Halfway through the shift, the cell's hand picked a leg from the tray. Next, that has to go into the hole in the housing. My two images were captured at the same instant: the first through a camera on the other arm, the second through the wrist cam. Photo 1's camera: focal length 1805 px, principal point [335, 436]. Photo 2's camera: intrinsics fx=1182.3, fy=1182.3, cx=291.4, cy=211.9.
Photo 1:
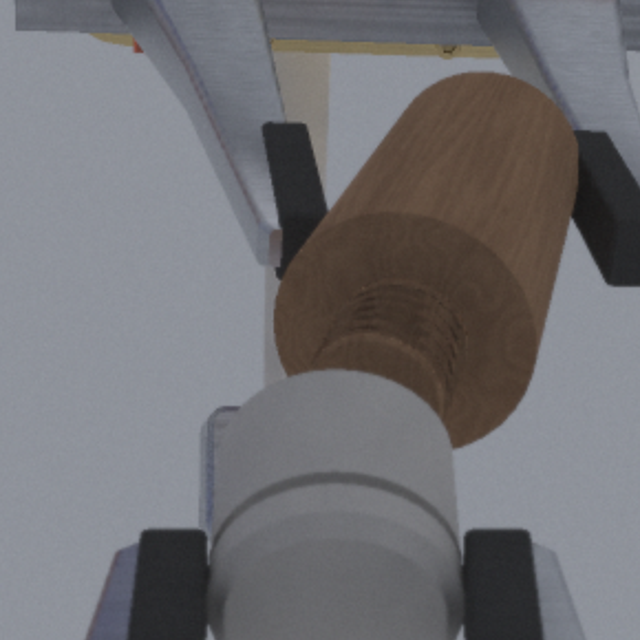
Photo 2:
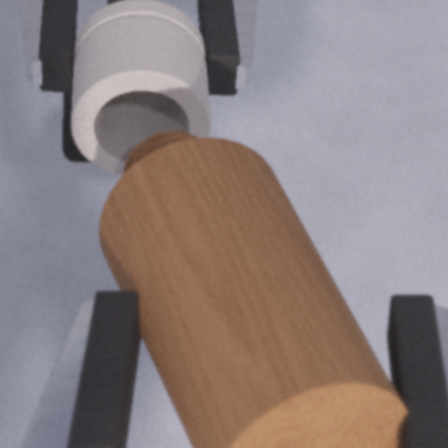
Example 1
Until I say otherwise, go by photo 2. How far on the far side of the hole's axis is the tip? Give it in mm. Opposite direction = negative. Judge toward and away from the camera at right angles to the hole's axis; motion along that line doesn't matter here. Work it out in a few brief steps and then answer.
Tip at [165, 167], hole at [141, 128]
Gap along the axis ≈ 8.5 mm
Pushed straight in, it lands at [164, 135]
Its miss has a component of 8.1 px to the far side
Scale that way ≈ 4.32 px/mm
Offset = 8.1 / 4.32 = 1.9 mm
So: 1.9
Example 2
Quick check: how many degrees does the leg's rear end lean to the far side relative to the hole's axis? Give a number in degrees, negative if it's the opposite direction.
-7
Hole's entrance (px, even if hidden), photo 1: [335, 462]
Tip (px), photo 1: [373, 401]
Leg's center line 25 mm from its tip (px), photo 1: [419, 302]
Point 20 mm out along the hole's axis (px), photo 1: [335, 351]
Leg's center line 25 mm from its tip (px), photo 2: [209, 252]
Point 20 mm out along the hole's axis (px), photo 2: [143, 205]
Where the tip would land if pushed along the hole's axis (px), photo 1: [374, 450]
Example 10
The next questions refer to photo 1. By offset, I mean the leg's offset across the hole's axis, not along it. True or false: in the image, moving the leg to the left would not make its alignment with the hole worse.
True
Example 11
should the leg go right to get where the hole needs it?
no
